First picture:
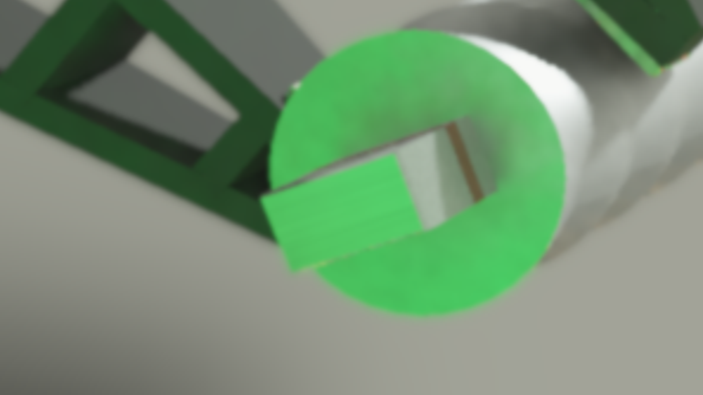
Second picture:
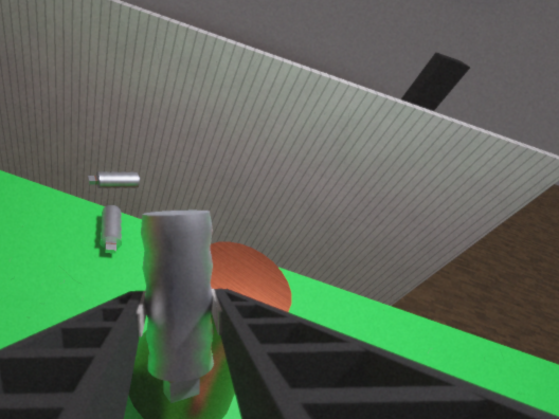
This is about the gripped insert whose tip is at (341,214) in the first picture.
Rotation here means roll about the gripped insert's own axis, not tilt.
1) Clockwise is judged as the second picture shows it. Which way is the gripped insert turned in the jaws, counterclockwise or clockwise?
Counterclockwise

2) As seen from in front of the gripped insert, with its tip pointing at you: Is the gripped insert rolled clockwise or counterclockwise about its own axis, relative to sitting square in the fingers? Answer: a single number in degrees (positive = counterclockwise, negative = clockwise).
-26

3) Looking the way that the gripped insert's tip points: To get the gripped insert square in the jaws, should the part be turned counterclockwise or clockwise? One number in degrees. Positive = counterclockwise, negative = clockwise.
-26
